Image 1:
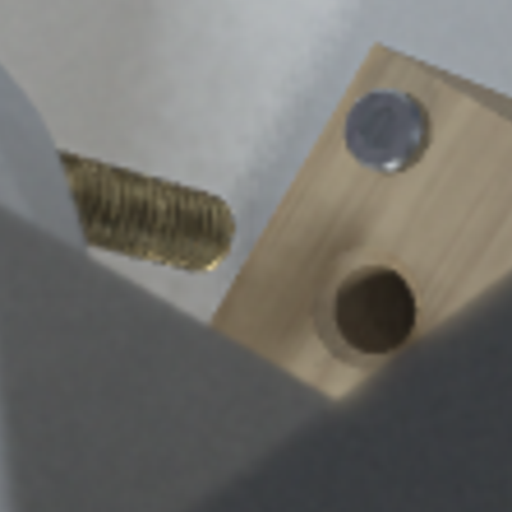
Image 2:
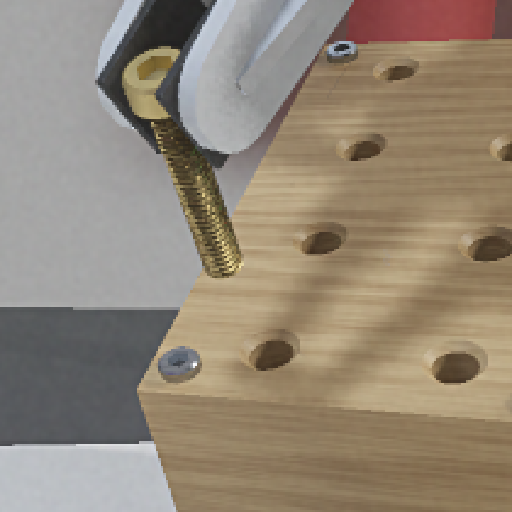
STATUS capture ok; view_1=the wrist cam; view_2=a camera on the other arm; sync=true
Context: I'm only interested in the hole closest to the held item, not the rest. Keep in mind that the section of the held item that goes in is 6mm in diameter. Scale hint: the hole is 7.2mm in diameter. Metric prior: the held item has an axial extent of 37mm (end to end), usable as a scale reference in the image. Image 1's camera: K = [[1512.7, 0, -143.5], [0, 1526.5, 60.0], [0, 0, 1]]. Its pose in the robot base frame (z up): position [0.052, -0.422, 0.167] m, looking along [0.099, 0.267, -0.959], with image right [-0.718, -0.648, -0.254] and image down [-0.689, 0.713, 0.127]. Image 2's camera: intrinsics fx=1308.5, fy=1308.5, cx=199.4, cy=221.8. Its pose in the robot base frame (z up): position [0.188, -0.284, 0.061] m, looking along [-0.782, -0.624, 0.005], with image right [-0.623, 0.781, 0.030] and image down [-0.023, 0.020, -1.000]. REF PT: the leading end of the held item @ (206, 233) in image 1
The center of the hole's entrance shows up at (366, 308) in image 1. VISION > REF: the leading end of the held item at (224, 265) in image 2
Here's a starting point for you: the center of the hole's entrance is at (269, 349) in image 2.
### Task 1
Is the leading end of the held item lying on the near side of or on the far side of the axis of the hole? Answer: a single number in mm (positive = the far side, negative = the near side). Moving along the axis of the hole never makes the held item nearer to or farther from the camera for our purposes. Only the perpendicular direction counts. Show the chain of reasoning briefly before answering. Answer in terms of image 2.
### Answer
Image 2: tip at (224, 265), hole at (269, 349)
Image 1: tip at (206, 233), hole at (366, 308)
Let g be the gap along the axis, d the offset away from image 2's camera, and s the offset to the right in image 2
s ≈ -3.5 mm
In image 2 it looks 13.4 mm out along the axis: 0.77 g + 0.63 d + 0.01 s = 13.4
In image 1 it looks 11.6 mm out along the axis: 0.47 g - 0.88 d - 0.01 s = 11.6
Solving: g = 19.6 mm, d = -2.7 mm
Final answer: -2.7
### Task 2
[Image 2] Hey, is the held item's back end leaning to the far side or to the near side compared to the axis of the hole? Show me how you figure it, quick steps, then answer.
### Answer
If it were straight, the held item would be seen about 55° from end-on
It's seen about 45° from end-on
Its back end leans 55 - 45 = 10° to the near side, so its tip points to the far side
Final answer: Near side
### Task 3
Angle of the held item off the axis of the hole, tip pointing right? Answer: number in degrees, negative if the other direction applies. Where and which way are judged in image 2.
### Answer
3
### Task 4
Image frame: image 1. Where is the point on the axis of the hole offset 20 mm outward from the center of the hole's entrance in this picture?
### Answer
(227, 285)
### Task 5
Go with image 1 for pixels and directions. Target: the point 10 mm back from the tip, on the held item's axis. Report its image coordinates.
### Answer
(106, 207)
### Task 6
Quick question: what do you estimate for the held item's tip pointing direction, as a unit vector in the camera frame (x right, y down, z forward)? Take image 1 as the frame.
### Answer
[0.82, 0.24, 0.53]
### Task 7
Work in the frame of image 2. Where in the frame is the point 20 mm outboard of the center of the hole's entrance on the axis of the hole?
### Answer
(244, 246)
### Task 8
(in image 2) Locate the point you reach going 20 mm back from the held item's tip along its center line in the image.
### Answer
(189, 166)
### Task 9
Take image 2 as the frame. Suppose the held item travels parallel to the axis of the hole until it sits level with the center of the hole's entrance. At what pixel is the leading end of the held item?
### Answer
(250, 365)
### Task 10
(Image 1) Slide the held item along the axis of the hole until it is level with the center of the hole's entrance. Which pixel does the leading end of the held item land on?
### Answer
(341, 260)
